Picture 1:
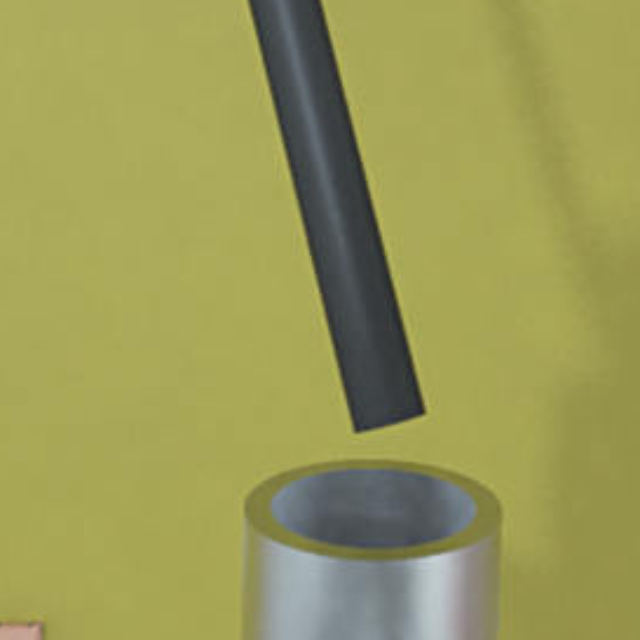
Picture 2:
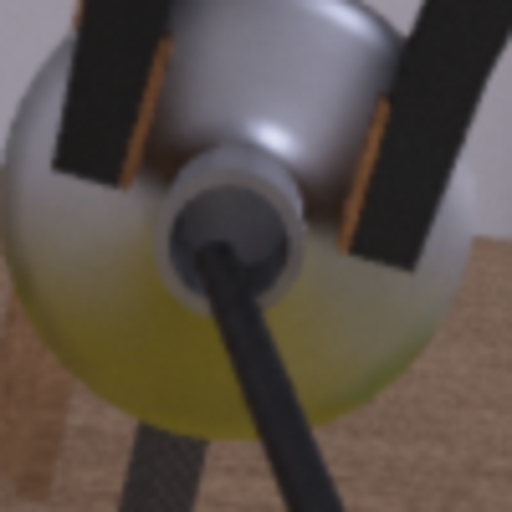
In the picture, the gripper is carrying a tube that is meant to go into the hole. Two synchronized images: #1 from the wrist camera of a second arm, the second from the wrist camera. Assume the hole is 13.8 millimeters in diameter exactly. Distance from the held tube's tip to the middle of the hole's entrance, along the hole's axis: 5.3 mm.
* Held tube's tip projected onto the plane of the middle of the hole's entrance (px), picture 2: (217, 253)
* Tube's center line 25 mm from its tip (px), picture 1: (302, 72)
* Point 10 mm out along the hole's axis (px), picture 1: (377, 360)
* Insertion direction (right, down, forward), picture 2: [-0.09, -0.06, 0.99]
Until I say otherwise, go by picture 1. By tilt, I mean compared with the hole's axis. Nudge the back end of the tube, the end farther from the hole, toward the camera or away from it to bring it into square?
Toward the camera
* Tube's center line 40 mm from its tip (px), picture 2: (288, 442)
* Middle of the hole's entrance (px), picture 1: (373, 505)
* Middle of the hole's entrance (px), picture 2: (228, 245)
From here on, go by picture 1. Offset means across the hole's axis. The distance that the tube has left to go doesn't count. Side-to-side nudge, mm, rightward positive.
-1.0 mm
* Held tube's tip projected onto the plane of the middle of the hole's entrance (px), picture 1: (388, 498)
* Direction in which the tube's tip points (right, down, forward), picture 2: [-0.28, -0.37, 0.88]
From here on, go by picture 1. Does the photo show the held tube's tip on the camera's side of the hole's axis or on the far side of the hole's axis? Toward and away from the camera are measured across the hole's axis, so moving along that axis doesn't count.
Far side
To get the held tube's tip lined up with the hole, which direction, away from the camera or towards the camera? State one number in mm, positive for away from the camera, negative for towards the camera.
-1.3
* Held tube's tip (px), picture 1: (390, 423)
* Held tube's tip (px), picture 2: (216, 260)
